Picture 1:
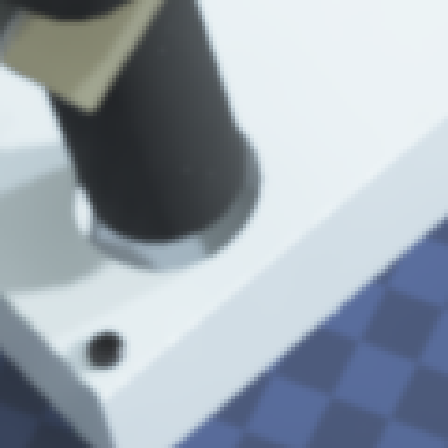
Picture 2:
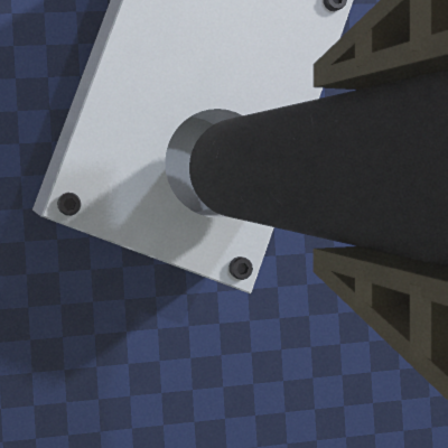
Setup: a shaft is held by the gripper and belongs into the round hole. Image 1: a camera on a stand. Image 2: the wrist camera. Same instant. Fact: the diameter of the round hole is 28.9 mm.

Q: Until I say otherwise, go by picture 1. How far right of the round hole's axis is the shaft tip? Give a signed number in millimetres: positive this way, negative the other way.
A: 0
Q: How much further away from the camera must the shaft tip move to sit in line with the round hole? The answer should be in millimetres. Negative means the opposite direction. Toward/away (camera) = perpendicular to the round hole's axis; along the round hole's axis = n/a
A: +2
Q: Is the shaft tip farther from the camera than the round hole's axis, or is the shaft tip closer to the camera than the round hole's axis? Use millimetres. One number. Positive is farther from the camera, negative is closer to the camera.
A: -2
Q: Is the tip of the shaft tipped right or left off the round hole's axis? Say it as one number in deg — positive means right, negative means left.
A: +2
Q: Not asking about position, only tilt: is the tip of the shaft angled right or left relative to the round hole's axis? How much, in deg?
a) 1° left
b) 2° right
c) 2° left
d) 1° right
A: b
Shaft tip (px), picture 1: [164, 169]
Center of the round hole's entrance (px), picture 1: [167, 186]
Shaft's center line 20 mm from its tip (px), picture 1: [141, 103]
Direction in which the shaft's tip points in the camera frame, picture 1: [0.07, 0.63, 0.78]
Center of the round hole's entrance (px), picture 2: [218, 163]
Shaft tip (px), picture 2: [238, 168]
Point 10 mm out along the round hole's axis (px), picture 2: [234, 162]
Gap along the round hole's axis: 9 mm
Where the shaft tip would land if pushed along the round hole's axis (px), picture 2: [223, 168]
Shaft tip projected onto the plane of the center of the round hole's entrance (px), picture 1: [171, 197]
